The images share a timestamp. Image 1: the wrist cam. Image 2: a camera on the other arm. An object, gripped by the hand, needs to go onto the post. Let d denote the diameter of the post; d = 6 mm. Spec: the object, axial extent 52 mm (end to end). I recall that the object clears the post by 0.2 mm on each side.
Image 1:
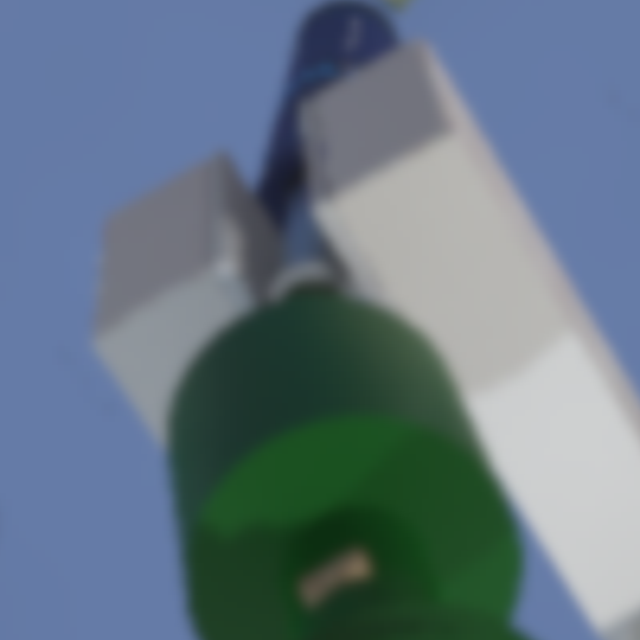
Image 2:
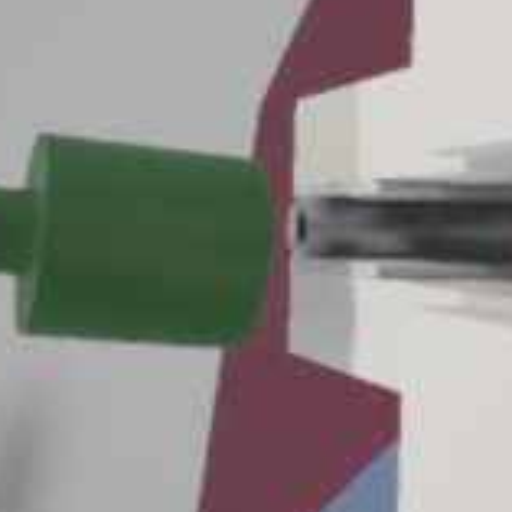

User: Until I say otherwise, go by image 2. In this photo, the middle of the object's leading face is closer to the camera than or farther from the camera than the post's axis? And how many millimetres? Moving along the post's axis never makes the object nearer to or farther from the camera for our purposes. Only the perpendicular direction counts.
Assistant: 5.2 mm closer
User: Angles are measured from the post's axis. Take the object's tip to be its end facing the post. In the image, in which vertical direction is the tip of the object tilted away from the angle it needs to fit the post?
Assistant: Down
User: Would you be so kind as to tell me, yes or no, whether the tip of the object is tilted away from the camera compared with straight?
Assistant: Yes
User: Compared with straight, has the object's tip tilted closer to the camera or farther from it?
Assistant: Farther from the camera.
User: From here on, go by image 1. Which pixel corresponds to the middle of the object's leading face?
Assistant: [315, 433]
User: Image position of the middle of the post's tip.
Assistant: [313, 312]
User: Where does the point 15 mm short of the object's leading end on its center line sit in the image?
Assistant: [345, 539]
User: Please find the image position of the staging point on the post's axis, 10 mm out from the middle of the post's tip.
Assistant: [307, 355]
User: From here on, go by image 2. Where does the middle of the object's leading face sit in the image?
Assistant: [240, 253]
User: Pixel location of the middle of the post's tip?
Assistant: [292, 226]
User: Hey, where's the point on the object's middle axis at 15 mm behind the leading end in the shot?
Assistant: [80, 238]
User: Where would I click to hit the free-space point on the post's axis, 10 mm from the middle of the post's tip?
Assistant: [191, 223]
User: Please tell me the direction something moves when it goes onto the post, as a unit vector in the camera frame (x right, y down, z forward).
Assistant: [0.99, 0.03, 0.15]
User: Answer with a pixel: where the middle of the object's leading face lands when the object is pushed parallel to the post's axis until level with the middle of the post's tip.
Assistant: [303, 255]
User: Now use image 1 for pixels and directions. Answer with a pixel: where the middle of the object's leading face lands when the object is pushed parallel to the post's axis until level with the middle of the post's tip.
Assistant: [317, 405]
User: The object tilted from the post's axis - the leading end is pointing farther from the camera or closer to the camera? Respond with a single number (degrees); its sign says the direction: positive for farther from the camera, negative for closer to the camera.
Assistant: -5
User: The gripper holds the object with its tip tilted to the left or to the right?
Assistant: The tip is tilted to the left.
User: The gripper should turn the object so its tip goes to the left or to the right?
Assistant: So the tip goes to the right.
